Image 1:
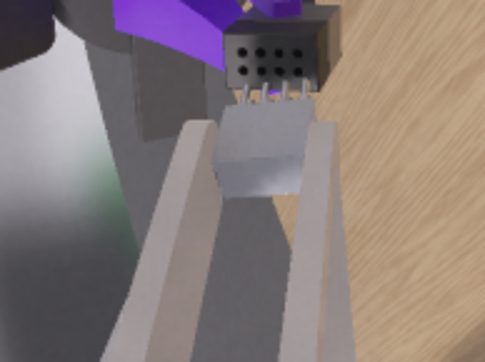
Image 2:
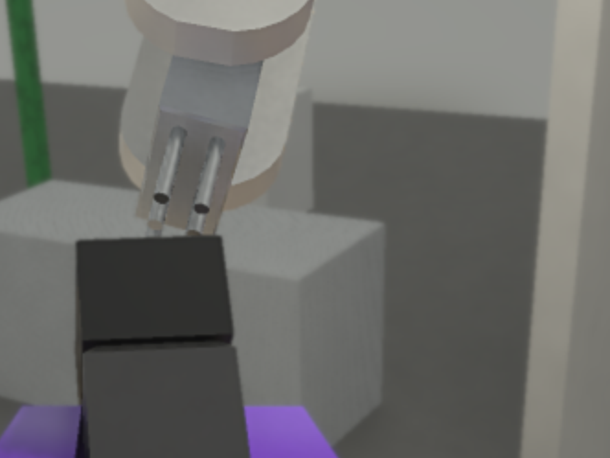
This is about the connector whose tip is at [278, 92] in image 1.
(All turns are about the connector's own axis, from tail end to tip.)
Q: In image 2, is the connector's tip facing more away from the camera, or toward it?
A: Toward
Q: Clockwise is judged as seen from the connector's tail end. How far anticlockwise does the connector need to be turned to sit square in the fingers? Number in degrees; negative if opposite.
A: -6.1
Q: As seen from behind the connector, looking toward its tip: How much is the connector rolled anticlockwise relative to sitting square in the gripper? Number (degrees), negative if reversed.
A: 6.1
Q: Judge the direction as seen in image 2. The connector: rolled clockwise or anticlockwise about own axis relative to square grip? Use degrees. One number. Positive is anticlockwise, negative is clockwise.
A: -6.1
